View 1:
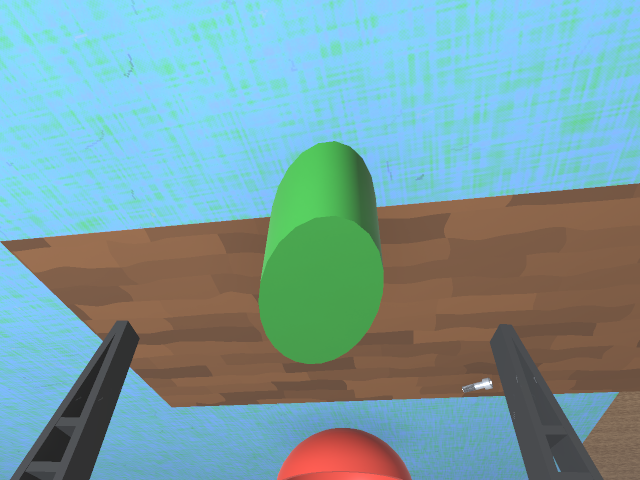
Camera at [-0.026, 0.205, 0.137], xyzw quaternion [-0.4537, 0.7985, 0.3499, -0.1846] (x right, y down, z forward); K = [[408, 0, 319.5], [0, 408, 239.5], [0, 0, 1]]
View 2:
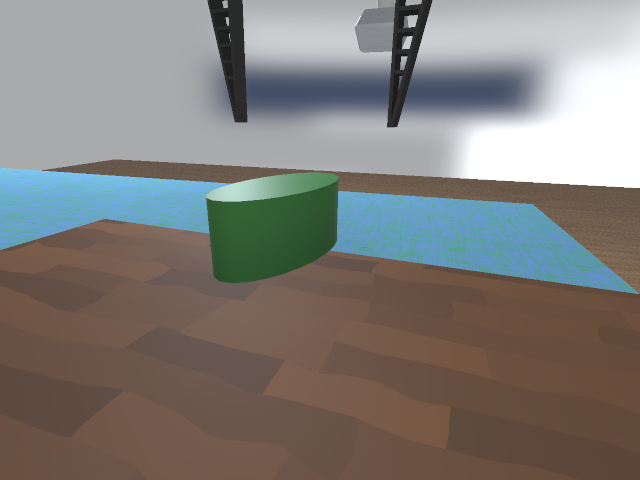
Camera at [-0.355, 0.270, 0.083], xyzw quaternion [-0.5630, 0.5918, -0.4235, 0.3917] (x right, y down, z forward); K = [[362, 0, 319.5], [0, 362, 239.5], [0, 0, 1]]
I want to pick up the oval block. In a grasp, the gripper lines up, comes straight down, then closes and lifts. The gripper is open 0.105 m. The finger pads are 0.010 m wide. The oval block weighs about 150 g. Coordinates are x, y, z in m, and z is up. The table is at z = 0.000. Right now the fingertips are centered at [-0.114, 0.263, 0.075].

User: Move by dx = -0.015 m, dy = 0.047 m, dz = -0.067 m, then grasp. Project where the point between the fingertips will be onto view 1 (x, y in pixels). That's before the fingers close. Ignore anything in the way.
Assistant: [249, 246]

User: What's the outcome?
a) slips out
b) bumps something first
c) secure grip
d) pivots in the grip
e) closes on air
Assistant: b
